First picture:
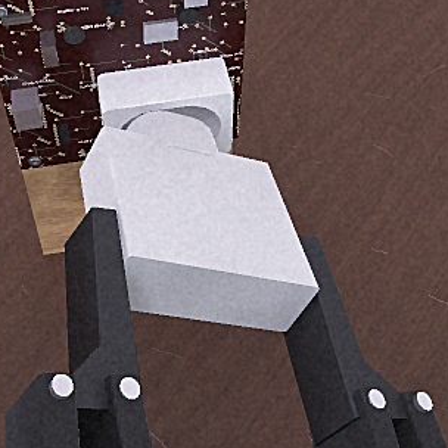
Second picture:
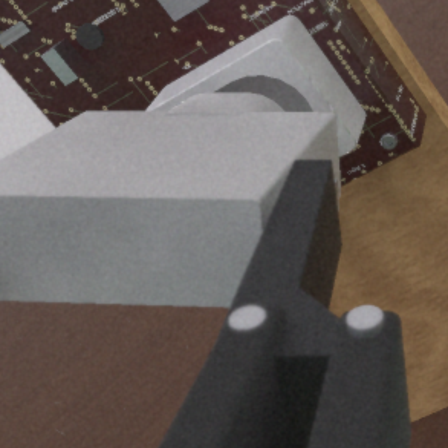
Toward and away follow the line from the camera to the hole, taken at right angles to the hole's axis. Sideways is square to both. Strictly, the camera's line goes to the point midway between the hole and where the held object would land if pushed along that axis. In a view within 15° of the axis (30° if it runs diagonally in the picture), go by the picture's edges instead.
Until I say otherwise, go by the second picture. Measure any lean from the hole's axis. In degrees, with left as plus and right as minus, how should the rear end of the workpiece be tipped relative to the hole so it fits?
-8°
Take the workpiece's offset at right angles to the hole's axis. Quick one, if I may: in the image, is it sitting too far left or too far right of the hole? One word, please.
left
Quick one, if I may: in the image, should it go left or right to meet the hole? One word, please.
right
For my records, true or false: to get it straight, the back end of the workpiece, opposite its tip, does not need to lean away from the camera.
False
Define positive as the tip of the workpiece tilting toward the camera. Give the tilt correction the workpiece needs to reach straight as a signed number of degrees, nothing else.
6
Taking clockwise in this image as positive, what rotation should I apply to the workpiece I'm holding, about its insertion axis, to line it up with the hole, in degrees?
-29°
